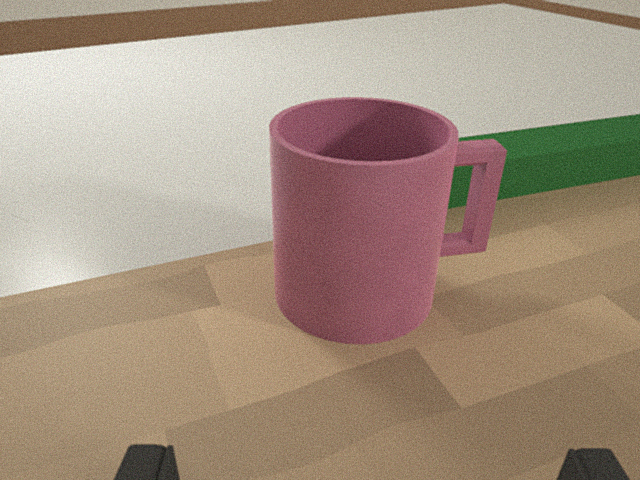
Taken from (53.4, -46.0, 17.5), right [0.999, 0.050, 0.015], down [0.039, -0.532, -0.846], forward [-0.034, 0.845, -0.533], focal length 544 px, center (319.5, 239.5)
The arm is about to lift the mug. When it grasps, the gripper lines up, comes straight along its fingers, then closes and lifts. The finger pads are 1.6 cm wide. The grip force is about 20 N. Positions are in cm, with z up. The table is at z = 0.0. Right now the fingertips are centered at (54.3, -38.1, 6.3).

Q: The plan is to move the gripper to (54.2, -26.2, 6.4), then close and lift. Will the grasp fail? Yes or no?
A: Yes

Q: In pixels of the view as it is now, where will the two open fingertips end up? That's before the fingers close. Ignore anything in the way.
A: (253, 212) and (464, 214)

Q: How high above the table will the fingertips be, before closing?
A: 6.4 cm

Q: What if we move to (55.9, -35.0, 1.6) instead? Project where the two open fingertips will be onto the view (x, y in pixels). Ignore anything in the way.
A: (269, 475) and (541, 477)

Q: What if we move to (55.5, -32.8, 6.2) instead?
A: (260, 320) and (540, 323)

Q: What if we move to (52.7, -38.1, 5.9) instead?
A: (113, 475) and (485, 478)

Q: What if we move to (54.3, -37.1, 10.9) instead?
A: (162, 279) and (600, 284)
